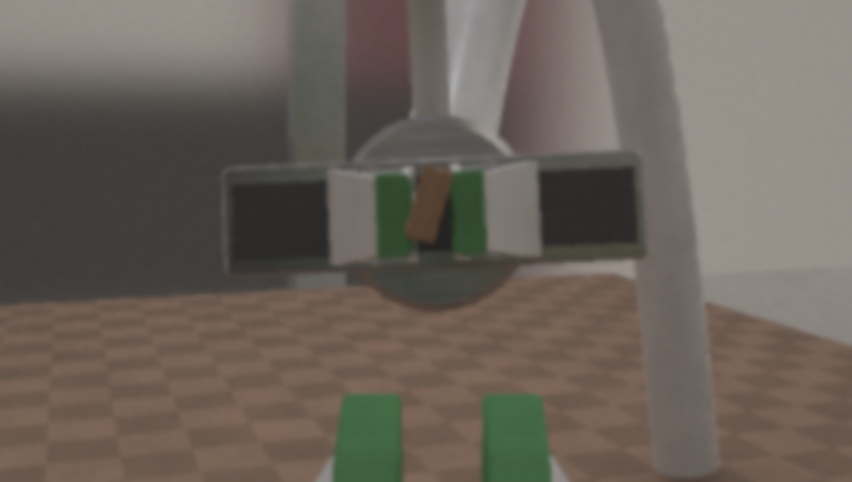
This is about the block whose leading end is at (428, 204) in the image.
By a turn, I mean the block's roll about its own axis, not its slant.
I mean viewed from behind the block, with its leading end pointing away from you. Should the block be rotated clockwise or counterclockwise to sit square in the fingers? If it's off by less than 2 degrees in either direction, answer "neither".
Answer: clockwise
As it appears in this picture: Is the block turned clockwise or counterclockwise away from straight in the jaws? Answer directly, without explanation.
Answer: clockwise
